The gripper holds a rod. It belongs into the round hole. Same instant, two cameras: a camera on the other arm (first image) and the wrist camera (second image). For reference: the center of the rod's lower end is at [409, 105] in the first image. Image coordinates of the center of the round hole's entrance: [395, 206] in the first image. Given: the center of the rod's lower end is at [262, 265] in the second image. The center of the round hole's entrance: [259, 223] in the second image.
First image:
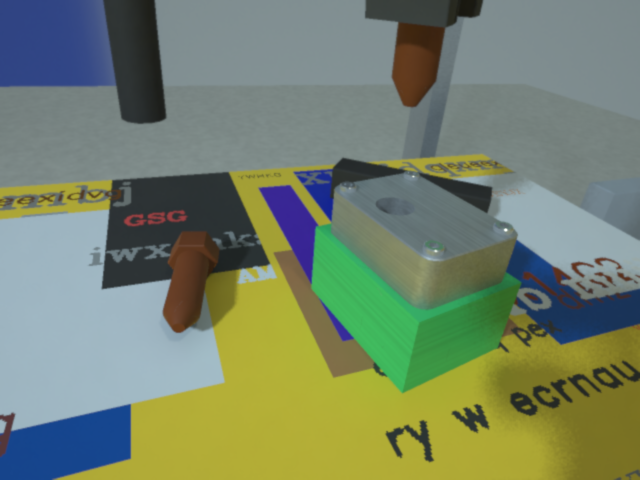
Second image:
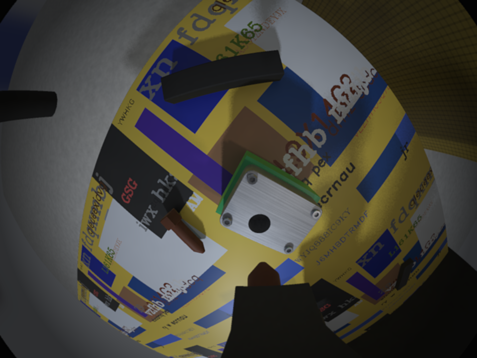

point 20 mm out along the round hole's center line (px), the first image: [403, 156]
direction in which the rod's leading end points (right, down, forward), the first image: [-0.04, 0.84, 0.54]
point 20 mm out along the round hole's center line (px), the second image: [261, 241]
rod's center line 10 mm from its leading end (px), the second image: [263, 280]
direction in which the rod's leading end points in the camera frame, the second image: [0.06, -0.32, 0.95]
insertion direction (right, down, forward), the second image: [0.05, -0.27, 0.96]
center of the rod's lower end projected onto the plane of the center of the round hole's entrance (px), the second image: [258, 225]
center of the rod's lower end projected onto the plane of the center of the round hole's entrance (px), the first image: [392, 207]
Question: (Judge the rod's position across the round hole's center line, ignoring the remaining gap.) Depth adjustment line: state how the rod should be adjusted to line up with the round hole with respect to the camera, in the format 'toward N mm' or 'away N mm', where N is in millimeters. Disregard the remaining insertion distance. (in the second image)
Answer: toward 1.5 mm
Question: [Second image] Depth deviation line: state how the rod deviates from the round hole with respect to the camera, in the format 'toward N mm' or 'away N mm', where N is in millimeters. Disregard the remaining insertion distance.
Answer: away 1.5 mm
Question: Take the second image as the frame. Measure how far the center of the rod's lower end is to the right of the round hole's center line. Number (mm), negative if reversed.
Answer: -0.6
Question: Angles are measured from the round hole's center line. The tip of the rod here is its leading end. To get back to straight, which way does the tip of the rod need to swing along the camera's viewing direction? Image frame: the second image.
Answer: Away from the camera
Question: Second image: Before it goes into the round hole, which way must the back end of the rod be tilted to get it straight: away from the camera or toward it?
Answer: The back end must be tilted 3° toward the camera.
